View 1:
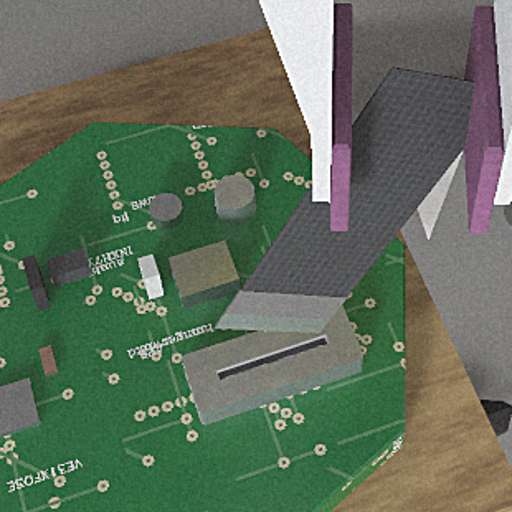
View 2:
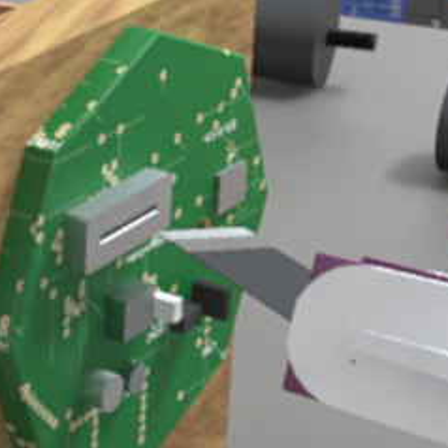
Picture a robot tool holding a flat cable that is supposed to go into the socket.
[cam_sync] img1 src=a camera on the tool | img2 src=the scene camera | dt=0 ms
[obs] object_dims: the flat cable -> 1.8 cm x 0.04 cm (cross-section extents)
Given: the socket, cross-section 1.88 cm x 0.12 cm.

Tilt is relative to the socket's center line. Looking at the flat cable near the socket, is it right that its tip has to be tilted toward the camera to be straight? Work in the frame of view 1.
No

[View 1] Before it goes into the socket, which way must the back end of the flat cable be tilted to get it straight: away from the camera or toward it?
The back end must be tilted 8° toward the camera.

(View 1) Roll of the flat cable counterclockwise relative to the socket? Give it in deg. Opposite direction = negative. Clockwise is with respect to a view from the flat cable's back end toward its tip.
-8

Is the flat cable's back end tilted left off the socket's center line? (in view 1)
No

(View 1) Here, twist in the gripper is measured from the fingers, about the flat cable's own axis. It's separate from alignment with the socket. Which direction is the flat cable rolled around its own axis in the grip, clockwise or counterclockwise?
Counterclockwise

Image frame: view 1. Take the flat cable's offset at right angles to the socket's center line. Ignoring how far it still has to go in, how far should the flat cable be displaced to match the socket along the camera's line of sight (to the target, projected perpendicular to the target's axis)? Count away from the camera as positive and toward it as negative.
+2 mm

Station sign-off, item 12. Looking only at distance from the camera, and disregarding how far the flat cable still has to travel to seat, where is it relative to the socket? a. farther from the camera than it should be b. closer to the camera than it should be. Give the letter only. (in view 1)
b
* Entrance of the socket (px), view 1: (272, 357)
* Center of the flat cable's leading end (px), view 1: (268, 329)
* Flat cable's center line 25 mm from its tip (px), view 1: (338, 234)
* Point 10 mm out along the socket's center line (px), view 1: (270, 330)
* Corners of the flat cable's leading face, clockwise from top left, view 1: (216, 325), (316, 331), (317, 333), (217, 328)
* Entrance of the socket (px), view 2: (129, 223)
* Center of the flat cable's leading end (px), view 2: (200, 230)
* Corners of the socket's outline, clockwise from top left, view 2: (101, 236), (157, 204), (157, 210), (101, 242)
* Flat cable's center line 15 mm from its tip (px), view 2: (247, 260)
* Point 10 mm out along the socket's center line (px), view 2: (177, 236)
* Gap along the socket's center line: 14 mm
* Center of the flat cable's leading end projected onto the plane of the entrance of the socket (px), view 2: (132, 212)
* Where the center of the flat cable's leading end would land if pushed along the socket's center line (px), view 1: (271, 368)
